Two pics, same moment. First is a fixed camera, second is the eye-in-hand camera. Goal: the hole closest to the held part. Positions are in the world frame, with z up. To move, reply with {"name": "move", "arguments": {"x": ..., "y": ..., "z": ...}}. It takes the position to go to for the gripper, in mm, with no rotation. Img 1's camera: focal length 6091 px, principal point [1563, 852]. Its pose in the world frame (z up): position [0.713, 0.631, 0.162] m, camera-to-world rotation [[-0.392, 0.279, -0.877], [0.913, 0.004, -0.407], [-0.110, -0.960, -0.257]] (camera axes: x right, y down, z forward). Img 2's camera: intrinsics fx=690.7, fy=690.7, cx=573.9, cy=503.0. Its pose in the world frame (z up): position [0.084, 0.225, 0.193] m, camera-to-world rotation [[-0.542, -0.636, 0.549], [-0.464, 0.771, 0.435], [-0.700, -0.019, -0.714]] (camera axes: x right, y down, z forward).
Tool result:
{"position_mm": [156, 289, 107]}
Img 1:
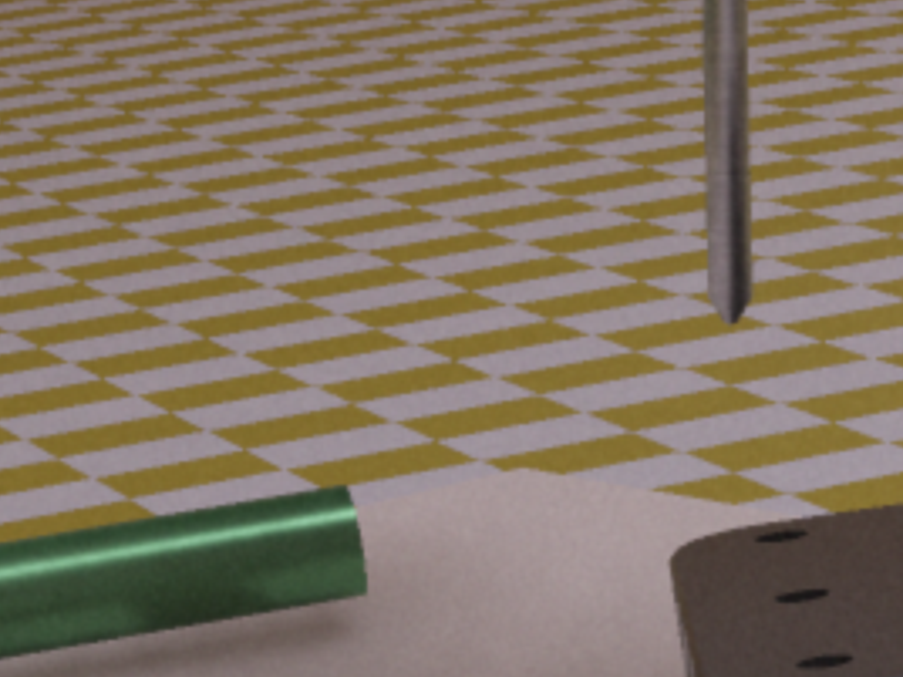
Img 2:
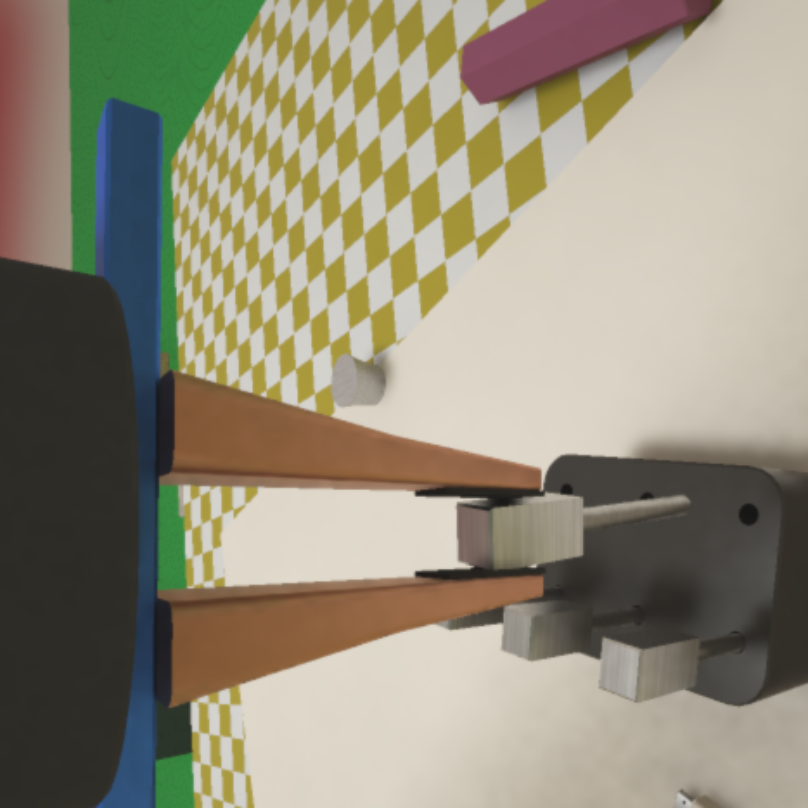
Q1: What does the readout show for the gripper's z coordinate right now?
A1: 107
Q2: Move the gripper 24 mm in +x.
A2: {"name": "move", "arguments": {"x": 180, "y": 289, "z": 107}}
